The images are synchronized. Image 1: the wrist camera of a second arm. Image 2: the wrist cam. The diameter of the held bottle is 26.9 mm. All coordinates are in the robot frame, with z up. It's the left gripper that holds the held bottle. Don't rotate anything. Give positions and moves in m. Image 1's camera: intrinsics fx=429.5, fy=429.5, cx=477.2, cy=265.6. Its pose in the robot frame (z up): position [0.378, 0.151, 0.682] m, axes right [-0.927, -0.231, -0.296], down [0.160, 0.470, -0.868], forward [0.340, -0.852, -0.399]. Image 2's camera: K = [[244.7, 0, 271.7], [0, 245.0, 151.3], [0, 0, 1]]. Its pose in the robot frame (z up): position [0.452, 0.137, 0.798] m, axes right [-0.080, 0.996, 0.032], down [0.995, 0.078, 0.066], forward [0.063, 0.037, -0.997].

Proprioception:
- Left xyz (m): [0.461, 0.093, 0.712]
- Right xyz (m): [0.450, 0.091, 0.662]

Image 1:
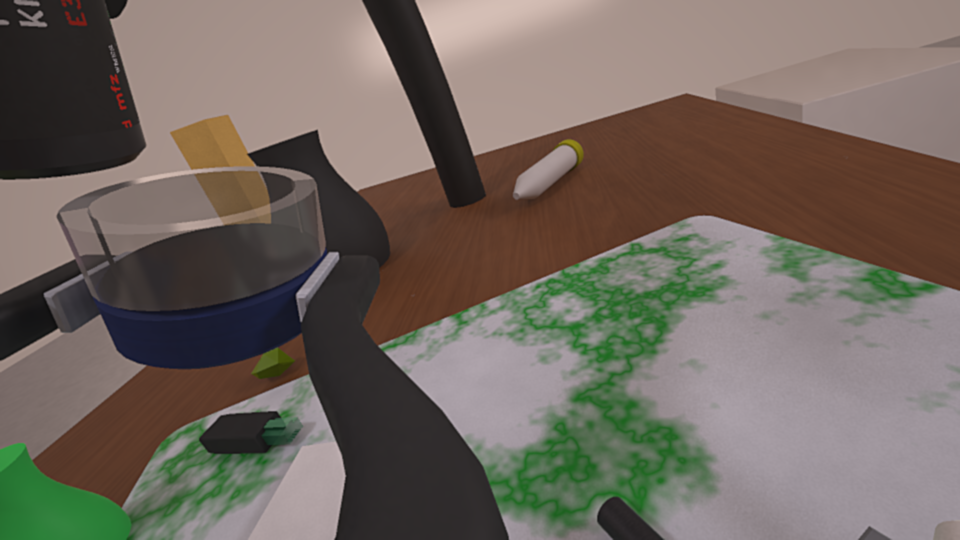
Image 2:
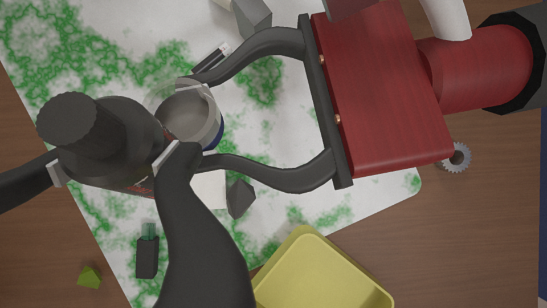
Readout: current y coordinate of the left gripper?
0.093
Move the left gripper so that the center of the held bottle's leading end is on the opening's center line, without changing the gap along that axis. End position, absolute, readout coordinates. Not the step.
[0.433, 0.093, 0.703]
